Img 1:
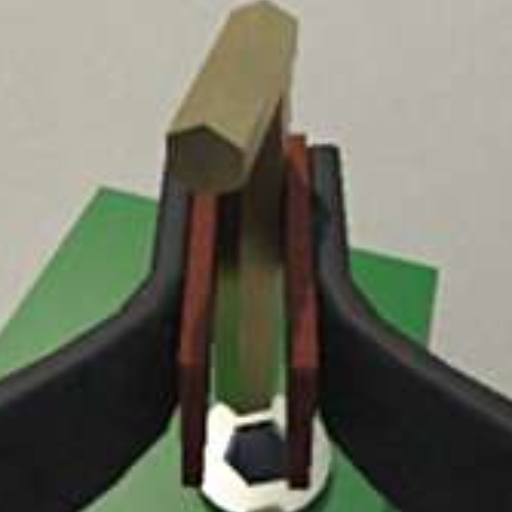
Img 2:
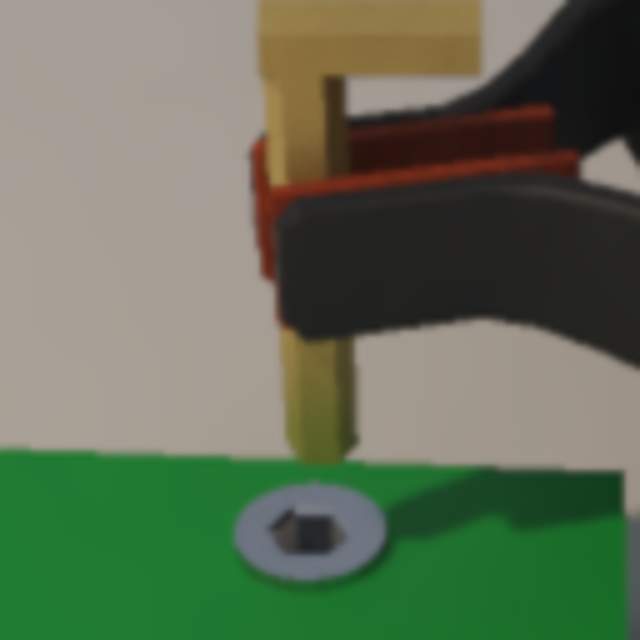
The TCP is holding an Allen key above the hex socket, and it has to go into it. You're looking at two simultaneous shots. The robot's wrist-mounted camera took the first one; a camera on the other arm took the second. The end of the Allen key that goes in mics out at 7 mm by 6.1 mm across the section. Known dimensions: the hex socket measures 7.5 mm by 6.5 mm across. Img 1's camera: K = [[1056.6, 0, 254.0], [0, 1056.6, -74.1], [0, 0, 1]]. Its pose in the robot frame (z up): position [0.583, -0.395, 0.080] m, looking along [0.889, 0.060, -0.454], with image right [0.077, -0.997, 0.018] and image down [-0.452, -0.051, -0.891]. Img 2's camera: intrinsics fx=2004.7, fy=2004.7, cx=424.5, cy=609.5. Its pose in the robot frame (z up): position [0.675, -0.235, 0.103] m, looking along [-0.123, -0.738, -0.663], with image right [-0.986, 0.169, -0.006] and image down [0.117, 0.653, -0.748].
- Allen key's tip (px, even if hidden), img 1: (247, 392)
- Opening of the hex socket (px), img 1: (261, 451)
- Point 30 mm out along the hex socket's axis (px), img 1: (267, 247)
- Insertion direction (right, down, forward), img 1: [-0.02, 0.89, 0.45]
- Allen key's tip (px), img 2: (322, 449)
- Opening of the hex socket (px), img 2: (310, 530)
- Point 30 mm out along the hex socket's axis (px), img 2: (295, 274)
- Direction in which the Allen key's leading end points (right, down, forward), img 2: [0.01, 0.75, 0.66]
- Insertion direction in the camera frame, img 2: [0.01, 0.75, 0.66]
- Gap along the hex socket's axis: 11.2 mm
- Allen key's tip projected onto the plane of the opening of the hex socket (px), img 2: (327, 538)
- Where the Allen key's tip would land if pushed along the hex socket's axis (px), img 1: (245, 463)
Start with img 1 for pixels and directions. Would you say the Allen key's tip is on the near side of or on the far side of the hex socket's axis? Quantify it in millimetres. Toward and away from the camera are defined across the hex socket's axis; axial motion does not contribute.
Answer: Near side, 1.4 mm
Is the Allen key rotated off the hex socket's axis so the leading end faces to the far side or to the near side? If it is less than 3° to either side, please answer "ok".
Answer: ok
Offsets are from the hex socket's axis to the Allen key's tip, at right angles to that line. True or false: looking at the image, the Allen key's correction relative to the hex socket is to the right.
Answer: True
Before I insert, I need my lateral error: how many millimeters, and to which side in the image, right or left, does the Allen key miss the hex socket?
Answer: 1.7 mm, left
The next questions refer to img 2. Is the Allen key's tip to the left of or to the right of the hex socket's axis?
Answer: Right
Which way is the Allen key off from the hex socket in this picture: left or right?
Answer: right
